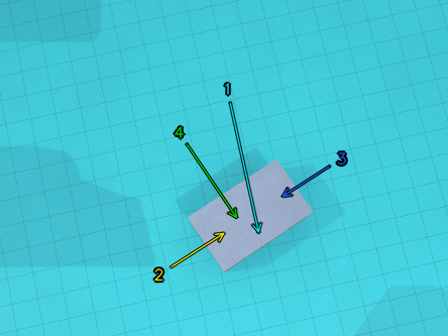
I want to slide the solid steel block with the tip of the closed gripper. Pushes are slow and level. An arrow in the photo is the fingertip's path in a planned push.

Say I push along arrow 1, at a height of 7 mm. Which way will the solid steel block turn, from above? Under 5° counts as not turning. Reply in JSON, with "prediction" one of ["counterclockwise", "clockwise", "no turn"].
{"prediction": "clockwise"}
